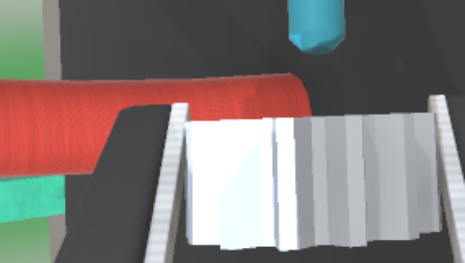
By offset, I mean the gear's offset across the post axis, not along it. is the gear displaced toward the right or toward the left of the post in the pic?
toward the left
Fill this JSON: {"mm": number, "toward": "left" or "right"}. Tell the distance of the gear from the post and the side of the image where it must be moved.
{"mm": 1.0, "toward": "right"}
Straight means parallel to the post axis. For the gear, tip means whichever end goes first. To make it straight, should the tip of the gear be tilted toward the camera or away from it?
The tip should be tilted 11° away from the camera.
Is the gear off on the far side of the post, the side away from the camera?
No
